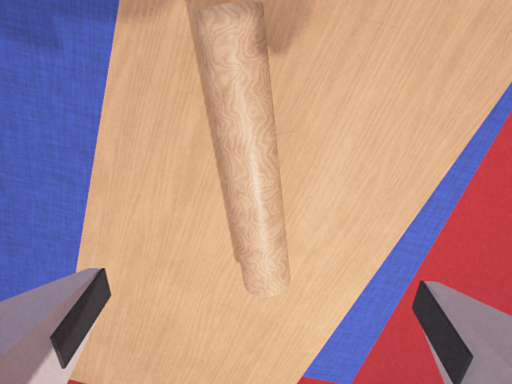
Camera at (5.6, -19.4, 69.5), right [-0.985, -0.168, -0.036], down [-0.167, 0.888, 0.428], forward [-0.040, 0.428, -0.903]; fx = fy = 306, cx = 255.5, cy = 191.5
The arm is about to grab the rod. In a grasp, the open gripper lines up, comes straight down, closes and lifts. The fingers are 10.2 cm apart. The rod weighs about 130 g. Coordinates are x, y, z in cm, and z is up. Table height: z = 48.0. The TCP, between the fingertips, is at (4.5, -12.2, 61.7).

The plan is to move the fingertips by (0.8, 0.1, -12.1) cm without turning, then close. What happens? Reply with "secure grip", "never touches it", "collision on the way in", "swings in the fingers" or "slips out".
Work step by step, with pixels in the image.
Open fingertips: (179, 160) and (327, 164)
Their height above the table: 1.5 cm
Way in: clear.
The fingers overlap it by 2.3 cm from their tips.
Width at the pads: 4.0 cm
Once gripped, the pads press on it about 10° from head-on.
Weight: about 130 g
Center of mass: (251, 170), 0.5 cm horizontally from the middle of where it's gripped
The pads can hold that.
Answer: secure grip

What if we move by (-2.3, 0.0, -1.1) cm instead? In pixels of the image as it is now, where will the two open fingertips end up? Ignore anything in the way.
(184, 270) and (462, 281)

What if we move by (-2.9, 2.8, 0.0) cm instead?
(188, 350) and (460, 363)

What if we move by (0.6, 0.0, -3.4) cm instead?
(130, 226) and (365, 234)

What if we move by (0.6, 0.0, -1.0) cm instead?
(106, 259) and (387, 270)

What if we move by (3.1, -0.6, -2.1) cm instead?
(51, 219) and (317, 229)
